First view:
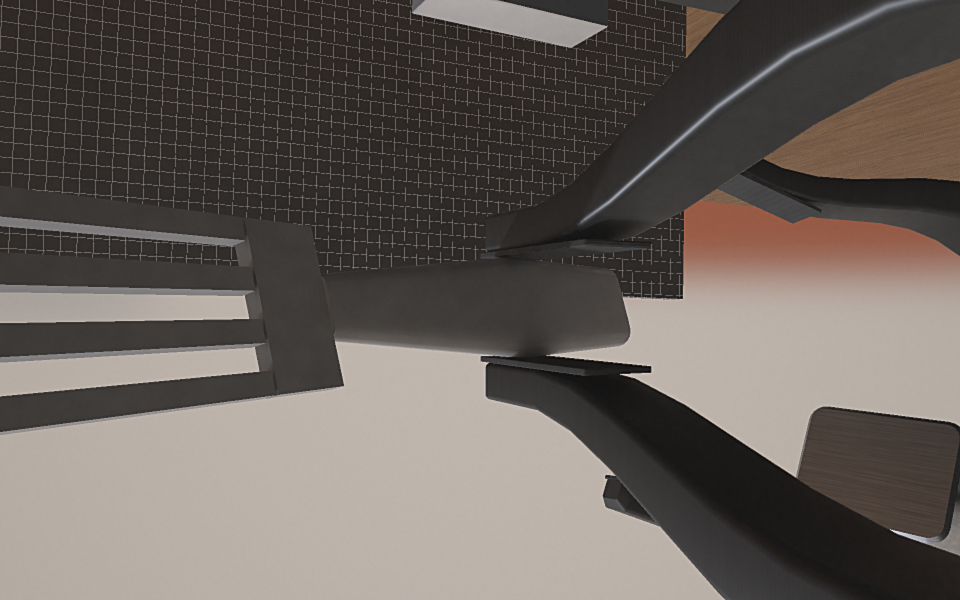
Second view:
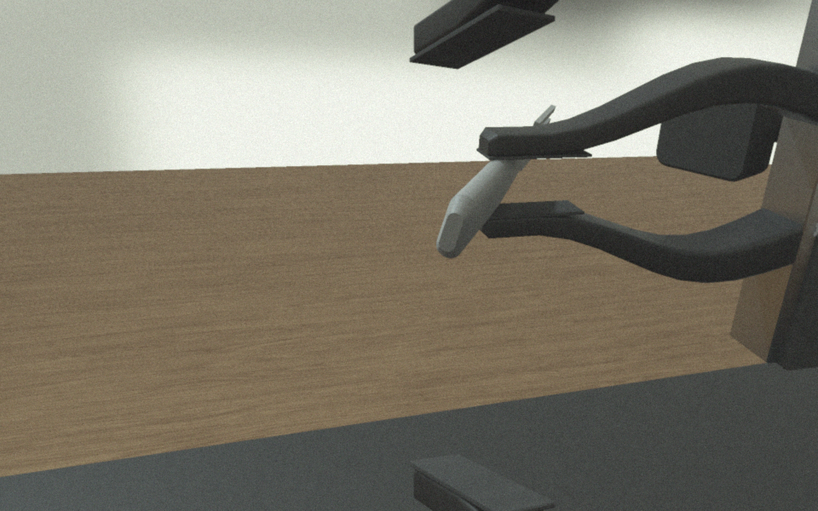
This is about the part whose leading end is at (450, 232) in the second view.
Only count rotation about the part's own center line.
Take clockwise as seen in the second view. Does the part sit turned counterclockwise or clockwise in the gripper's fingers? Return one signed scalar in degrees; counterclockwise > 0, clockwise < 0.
-15
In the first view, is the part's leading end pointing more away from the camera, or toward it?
Away
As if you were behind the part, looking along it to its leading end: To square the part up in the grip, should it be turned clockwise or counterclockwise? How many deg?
15° clockwise
